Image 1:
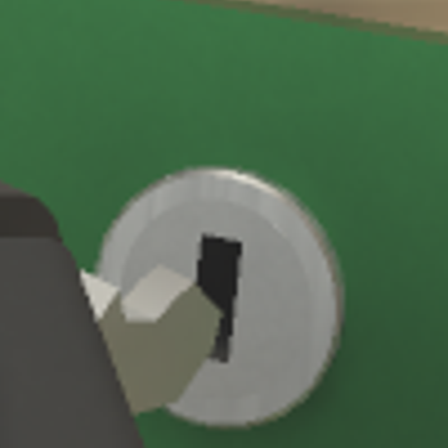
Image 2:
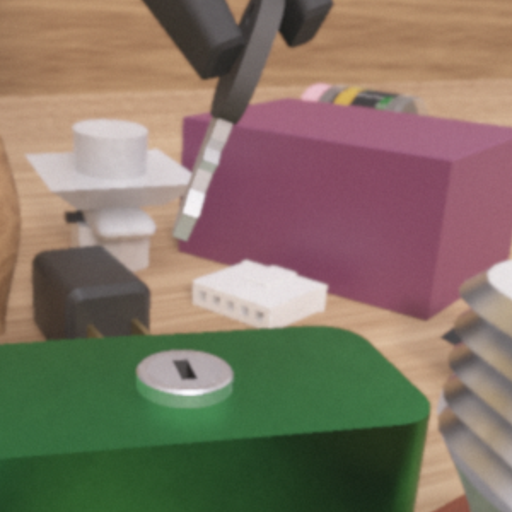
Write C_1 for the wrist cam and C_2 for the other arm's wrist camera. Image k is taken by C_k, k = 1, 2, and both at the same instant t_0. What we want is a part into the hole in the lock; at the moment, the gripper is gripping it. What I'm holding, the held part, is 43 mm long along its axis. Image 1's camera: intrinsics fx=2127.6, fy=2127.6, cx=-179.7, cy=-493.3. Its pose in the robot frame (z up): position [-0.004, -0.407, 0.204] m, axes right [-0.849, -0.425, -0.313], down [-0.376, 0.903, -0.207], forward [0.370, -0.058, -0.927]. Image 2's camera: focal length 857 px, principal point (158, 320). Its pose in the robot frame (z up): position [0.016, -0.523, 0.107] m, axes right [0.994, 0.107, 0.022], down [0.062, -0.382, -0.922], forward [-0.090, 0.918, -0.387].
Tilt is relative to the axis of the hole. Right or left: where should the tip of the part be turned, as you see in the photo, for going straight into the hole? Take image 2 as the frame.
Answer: right
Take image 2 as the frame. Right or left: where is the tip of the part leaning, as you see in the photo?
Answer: left
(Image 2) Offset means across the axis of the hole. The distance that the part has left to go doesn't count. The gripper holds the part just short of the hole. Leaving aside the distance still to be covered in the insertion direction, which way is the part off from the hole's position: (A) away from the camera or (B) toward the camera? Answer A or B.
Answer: B
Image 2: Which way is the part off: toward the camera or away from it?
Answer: Toward the camera, 3.2 mm.
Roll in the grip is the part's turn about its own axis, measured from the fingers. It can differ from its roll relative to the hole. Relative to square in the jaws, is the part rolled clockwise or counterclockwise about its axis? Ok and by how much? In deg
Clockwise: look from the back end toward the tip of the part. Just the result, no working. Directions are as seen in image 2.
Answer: 21° clockwise
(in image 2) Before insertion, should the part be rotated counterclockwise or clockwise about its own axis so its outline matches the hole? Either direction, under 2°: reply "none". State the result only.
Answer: counterclockwise
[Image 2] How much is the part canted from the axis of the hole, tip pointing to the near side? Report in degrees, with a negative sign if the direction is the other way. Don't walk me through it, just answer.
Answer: 7
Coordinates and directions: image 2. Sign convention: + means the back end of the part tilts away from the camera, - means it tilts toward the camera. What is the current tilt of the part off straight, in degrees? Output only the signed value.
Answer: +7
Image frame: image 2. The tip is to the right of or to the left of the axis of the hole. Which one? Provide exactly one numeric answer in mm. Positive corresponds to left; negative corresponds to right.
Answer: 1.9
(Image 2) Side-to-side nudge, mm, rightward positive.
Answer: 1.9 mm
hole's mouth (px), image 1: (215, 298)
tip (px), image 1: (199, 322)
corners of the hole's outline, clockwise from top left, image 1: (201, 233), (242, 241), (228, 363), (187, 354)
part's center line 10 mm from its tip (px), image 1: (120, 340)
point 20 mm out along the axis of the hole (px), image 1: (172, 339)
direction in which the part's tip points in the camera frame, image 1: [0.61, 0.19, 0.77]
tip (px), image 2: (179, 236)
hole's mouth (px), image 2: (184, 369)
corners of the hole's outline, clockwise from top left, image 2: (172, 360), (187, 359), (198, 379), (182, 380)
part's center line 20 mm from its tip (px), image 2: (219, 127)
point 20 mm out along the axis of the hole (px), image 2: (188, 270)
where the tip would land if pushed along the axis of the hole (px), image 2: (174, 376)
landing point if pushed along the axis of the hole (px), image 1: (253, 268)
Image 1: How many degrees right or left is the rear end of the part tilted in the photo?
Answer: 19° left.
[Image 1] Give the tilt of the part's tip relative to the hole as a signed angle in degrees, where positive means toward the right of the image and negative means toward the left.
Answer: +19°
